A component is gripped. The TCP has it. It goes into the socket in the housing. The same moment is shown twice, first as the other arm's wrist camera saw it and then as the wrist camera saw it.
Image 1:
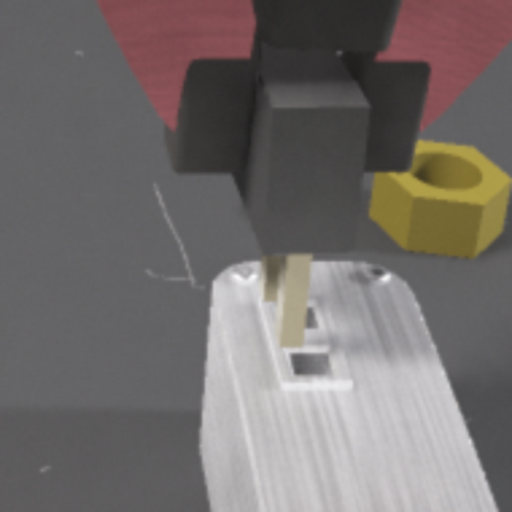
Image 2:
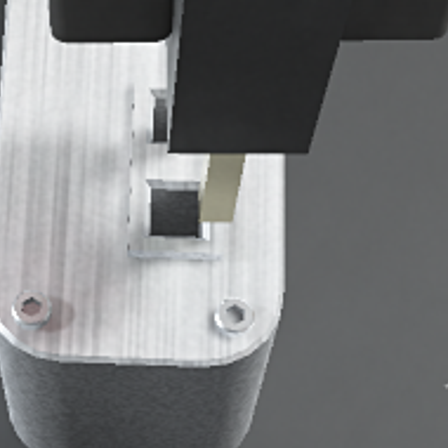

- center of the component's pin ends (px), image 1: (280, 317)
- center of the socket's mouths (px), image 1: (304, 336)
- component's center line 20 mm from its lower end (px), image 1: (289, 203)
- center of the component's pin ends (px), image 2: (213, 160)
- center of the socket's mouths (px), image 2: (178, 162)
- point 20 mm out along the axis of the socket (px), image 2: (188, 41)
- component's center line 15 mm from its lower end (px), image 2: (228, 70)
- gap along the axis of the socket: 3 mm
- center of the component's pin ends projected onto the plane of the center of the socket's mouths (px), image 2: (211, 174)
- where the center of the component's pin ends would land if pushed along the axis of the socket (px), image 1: (278, 331)
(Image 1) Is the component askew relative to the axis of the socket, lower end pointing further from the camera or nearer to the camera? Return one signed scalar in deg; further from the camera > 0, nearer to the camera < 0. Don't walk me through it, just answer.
0
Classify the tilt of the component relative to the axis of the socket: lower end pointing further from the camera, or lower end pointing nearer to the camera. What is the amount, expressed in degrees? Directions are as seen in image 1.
0°
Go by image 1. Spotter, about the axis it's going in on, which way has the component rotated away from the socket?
Counterclockwise
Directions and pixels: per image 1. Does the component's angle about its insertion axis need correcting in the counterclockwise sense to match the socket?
No.
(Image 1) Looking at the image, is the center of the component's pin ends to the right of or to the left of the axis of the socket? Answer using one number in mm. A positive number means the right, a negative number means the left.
-4
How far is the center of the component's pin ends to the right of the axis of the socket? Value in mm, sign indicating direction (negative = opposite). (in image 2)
4
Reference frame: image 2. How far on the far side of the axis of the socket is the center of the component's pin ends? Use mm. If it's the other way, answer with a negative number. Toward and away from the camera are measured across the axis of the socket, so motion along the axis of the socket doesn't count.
-1
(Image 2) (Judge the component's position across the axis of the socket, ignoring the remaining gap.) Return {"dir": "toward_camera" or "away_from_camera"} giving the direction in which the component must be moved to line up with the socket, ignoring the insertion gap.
{"dir": "away_from_camera"}
